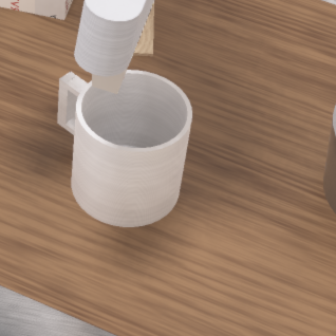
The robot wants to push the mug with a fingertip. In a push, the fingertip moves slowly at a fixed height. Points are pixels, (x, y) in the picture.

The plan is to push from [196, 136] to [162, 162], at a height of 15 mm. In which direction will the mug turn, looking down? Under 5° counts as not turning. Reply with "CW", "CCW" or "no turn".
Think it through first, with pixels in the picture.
In the picture, it goes mostly left.
The center of mass is at [123, 150]. Projected to the push's height, it's at [121, 167].
The push's line passes below the center of mass.
Pushing left, below the center of mass, turns it clockwise.
Answer: CW
